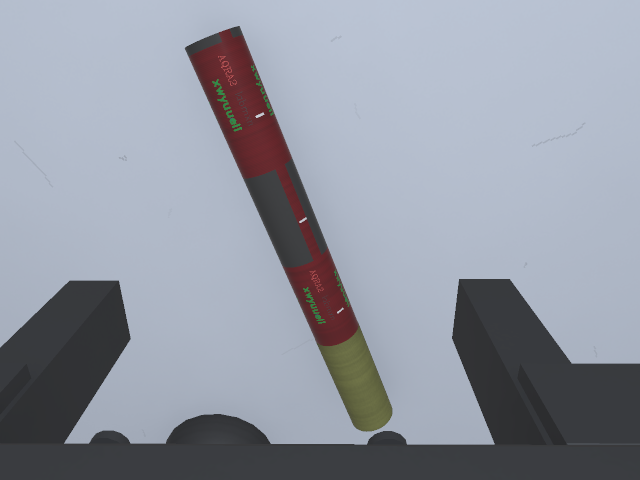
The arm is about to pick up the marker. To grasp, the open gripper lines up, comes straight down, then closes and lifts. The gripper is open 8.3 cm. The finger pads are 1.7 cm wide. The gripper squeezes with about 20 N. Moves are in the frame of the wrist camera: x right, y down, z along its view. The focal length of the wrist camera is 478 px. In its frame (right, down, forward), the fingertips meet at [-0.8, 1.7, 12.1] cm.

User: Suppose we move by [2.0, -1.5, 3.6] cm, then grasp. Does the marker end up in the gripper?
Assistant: Yes

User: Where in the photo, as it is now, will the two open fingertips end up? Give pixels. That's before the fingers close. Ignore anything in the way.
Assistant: [232, 248] and [485, 247]

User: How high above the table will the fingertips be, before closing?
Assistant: 0.5 cm

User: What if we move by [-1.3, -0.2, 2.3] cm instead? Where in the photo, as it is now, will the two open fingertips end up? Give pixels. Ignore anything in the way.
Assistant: [115, 291] and [390, 290]

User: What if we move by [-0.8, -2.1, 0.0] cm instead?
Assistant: [93, 224] and [421, 223]
